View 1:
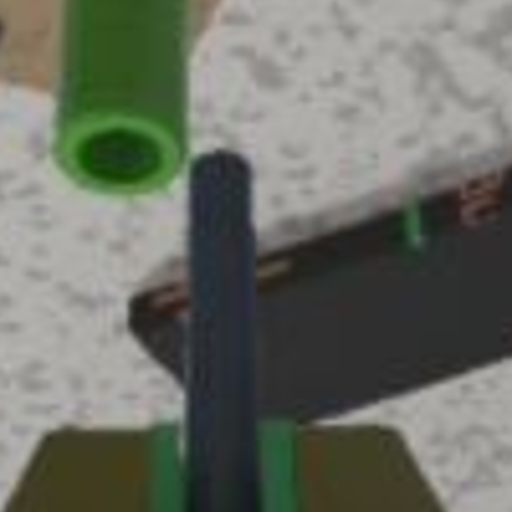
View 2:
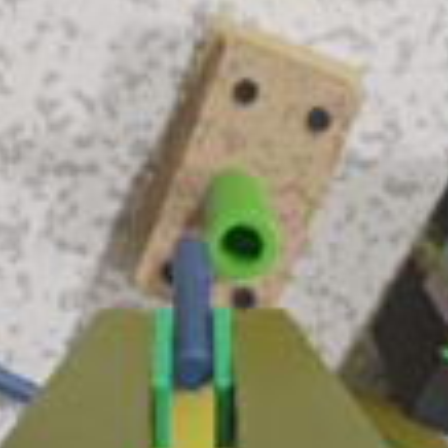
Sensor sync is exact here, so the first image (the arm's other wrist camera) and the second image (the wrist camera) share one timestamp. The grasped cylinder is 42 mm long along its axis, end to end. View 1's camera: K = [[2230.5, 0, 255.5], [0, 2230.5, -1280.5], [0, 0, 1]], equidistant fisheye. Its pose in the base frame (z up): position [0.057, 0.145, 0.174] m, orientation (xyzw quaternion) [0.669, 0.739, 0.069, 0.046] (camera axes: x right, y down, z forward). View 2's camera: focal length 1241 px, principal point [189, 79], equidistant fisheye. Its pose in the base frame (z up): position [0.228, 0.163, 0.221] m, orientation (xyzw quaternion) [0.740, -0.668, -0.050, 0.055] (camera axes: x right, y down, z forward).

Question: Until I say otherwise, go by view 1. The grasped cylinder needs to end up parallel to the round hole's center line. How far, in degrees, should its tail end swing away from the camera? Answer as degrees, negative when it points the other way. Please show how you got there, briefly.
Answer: If it were straight, the grasped cylinder would be seen about 47° from end-on
It's seen about 45° from end-on
Its tail end leans 47 - 45 = 2° towards the camera, so its tip points away from the camera
Answer: 2
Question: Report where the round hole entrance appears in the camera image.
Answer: [120, 157]
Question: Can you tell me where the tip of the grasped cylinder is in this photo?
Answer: [220, 166]
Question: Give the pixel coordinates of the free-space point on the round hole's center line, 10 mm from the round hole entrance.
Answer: [116, 255]
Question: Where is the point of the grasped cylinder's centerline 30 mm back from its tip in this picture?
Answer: [222, 481]
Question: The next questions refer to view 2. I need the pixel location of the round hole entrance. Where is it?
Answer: [241, 246]
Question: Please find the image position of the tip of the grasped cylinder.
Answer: [189, 249]
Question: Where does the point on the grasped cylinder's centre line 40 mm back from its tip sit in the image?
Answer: [192, 364]
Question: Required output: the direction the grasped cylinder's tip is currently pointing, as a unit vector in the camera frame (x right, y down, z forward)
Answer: [-0.01, -0.18, 0.98]
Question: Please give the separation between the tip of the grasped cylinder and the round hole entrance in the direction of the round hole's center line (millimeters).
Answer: 1.1 mm
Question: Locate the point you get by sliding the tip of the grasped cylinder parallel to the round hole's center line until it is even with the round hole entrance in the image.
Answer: [189, 246]
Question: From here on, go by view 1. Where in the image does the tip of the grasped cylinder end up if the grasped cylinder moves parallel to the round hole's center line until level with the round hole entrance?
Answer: [220, 156]
